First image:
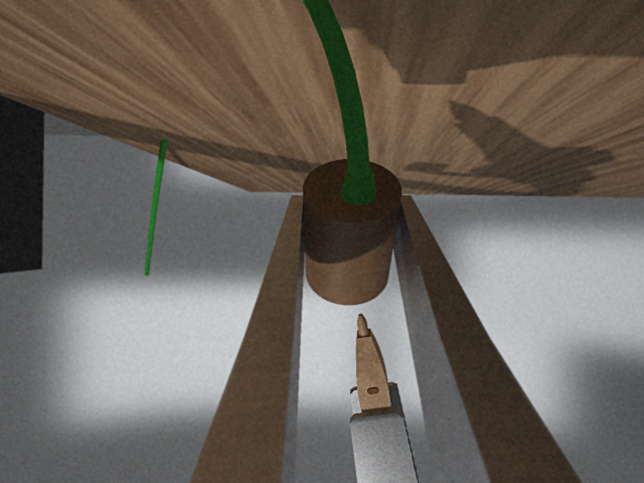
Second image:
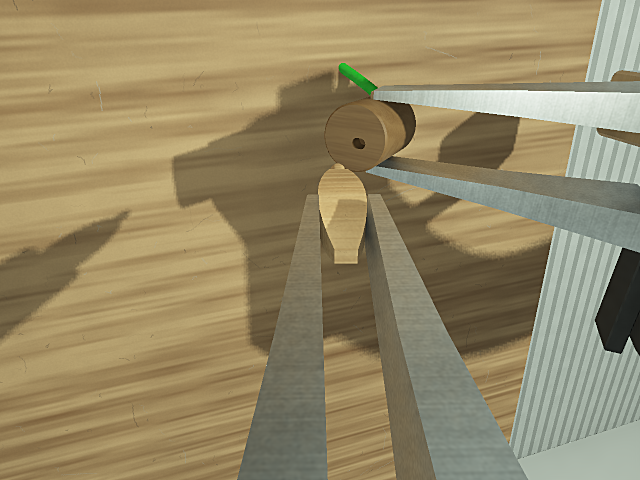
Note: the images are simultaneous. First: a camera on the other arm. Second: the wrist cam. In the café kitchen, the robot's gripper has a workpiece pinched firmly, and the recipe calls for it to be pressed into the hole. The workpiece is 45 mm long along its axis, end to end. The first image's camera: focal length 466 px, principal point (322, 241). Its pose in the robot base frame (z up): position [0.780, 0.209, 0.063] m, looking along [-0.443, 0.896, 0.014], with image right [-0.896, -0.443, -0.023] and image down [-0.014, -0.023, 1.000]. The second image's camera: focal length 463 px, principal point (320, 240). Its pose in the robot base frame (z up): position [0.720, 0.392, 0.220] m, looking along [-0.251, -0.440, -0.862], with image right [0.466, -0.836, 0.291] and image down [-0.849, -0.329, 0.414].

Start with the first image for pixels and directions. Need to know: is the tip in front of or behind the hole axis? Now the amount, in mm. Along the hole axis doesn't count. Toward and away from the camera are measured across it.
0.1 mm in front

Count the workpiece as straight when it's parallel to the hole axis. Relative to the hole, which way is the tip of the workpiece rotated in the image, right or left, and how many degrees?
Left, 14 degrees

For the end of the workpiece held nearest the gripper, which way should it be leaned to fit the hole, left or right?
left

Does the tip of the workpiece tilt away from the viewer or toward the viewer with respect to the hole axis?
away

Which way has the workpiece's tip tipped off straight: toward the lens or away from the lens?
Away from the lens, by 28°.

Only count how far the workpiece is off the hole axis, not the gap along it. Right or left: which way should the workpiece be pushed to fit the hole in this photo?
It should be pushed to the left.

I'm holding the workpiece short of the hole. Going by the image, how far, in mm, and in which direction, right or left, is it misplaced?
3.4 mm, right

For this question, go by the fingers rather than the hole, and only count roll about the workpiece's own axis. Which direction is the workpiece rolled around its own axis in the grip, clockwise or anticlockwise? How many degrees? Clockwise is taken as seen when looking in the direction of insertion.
0 degrees

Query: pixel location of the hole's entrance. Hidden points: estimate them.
(352, 278)

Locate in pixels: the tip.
(360, 314)

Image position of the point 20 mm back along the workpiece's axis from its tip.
(370, 371)

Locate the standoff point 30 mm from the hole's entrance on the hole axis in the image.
(347, 336)

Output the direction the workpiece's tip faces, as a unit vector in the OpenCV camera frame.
[-0.18, -0.94, -0.27]

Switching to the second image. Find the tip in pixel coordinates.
(337, 165)

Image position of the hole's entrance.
(358, 143)

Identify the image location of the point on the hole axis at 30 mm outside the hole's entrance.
(316, 164)

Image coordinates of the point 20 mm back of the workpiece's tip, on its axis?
(340, 199)

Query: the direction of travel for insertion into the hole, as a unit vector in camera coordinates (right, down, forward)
[0.47, -0.36, 0.80]

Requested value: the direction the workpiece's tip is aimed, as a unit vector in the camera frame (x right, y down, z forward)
[-0.02, -0.60, 0.80]

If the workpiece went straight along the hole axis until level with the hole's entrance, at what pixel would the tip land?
(359, 153)

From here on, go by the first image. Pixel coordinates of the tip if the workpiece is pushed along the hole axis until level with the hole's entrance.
(364, 279)
